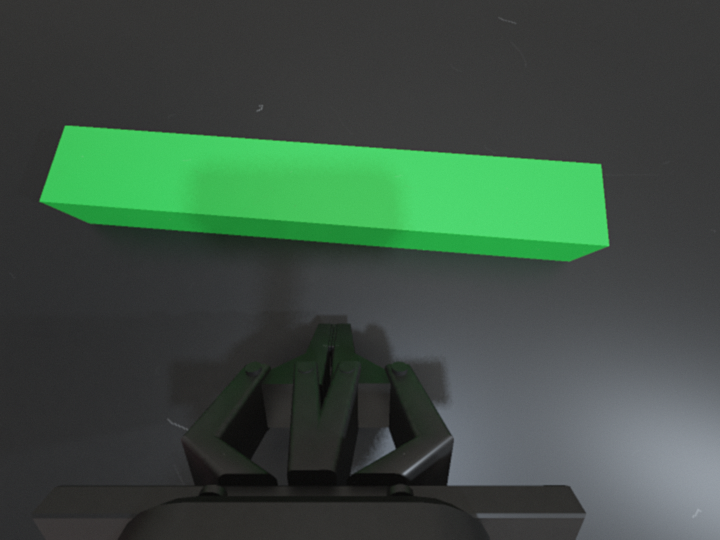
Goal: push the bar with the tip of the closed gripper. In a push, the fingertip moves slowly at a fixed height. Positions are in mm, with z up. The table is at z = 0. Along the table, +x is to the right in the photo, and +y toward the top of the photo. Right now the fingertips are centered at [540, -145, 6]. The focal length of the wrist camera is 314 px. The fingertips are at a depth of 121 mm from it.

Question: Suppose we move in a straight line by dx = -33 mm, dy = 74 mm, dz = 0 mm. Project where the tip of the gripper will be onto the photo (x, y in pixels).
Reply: [262, 170]

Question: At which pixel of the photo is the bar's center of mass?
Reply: [326, 196]

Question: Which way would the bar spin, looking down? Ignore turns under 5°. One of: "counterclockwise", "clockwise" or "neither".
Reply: clockwise

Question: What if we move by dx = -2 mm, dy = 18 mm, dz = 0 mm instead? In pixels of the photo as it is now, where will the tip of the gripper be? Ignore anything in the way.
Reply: [330, 296]

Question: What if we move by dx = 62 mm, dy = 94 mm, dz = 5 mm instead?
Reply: [481, 122]
